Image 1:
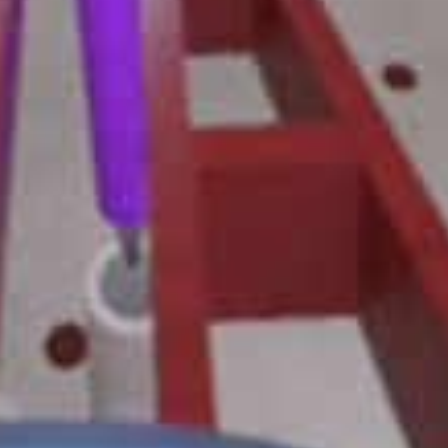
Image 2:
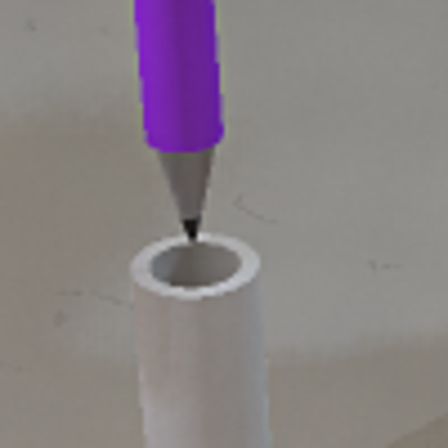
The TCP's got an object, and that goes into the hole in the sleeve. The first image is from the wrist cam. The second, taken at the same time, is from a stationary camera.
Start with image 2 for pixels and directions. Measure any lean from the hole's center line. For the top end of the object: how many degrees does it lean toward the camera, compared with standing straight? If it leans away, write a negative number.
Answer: -3°
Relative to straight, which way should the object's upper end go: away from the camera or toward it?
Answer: Its upper end should go toward the camera.
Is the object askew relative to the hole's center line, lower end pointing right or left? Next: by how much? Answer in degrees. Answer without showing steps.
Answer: 0°
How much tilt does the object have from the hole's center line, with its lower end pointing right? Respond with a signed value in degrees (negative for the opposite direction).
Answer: 0
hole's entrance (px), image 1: (134, 283)
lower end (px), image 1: (133, 266)
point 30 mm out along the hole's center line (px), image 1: (127, 97)
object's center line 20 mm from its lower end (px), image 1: (121, 144)
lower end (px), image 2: (192, 239)
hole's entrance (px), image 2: (195, 265)
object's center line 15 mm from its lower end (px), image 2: (181, 101)
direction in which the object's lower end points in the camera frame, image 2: [0.04, 0.85, 0.53]
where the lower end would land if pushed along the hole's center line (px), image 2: (194, 265)
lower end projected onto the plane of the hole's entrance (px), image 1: (134, 283)
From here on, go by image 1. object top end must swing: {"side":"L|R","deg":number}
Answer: {"side":"R","deg":3}
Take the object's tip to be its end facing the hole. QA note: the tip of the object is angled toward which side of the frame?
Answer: Right
